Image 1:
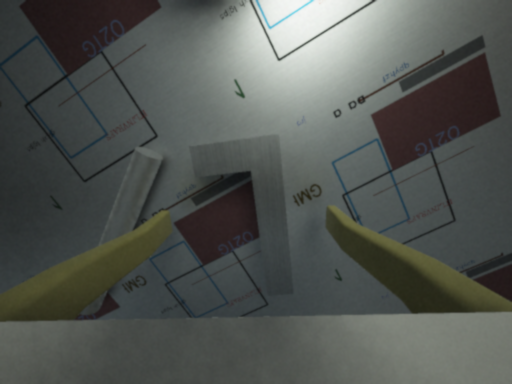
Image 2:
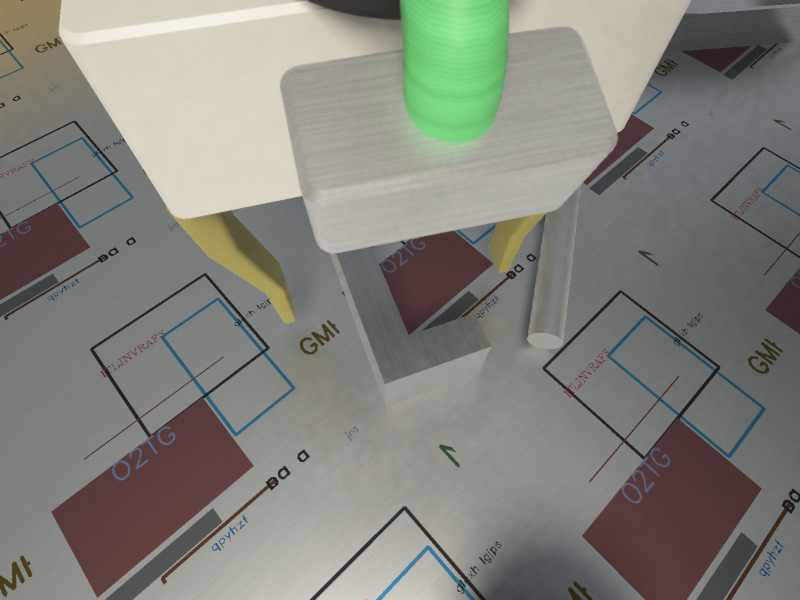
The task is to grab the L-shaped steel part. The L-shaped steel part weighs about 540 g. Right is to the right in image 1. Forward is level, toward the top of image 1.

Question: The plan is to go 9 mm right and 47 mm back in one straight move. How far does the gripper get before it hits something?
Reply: All the way
